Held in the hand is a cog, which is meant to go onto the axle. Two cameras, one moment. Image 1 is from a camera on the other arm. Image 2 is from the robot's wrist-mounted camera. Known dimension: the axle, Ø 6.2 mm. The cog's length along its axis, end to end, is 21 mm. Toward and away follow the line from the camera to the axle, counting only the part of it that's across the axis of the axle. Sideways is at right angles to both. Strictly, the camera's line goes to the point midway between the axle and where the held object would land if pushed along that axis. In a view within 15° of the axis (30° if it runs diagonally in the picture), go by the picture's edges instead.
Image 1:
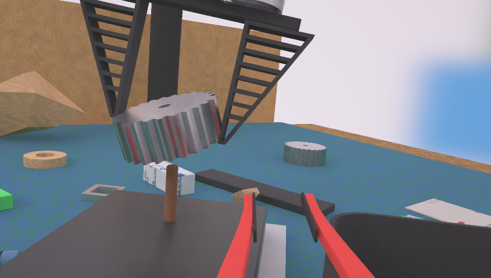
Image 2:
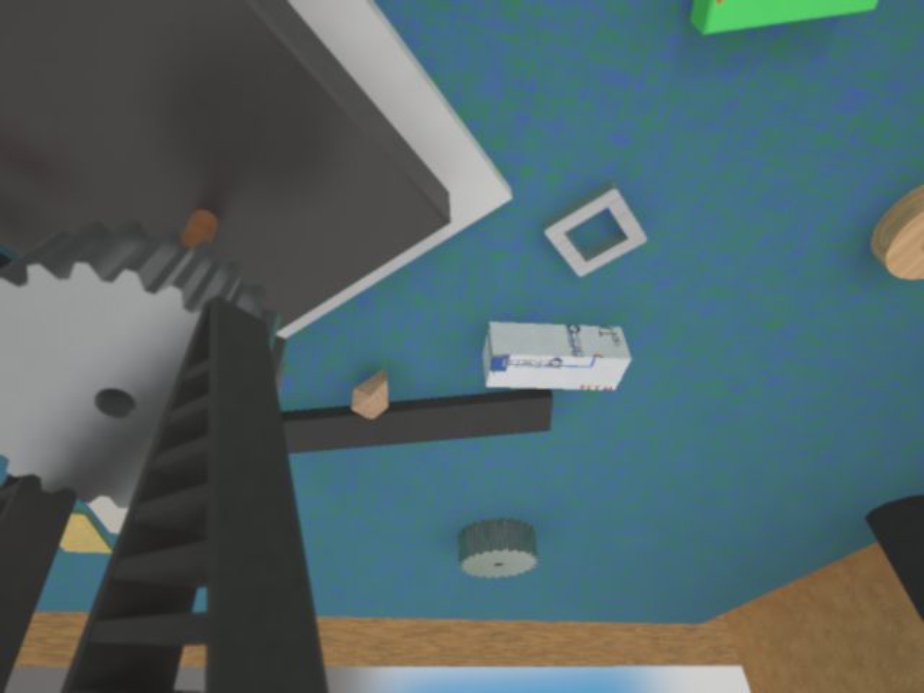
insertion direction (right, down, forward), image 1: [-0.08, 0.98, 0.17]
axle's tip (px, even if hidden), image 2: (167, 300)
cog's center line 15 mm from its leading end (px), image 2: (127, 384)
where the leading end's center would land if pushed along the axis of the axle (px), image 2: (172, 305)
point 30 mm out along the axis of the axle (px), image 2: (115, 412)
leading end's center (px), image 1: (174, 143)
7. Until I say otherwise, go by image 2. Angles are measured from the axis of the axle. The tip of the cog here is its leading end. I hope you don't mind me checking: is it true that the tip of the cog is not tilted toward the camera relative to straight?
Yes
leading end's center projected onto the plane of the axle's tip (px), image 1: (173, 164)
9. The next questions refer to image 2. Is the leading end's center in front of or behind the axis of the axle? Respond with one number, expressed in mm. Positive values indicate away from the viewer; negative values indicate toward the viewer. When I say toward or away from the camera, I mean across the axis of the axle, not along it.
0.6
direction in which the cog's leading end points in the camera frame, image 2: [-0.15, -0.52, 0.84]
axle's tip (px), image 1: (172, 165)
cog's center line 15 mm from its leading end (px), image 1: (167, 116)
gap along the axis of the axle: 11.6 mm
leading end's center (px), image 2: (155, 343)
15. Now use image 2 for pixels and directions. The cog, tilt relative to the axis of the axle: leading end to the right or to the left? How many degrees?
5 degrees right
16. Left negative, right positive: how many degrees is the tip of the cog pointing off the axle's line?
5°
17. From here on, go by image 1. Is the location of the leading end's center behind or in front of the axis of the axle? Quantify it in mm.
1.4 mm behind
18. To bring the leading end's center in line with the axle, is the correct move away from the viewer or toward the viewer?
toward
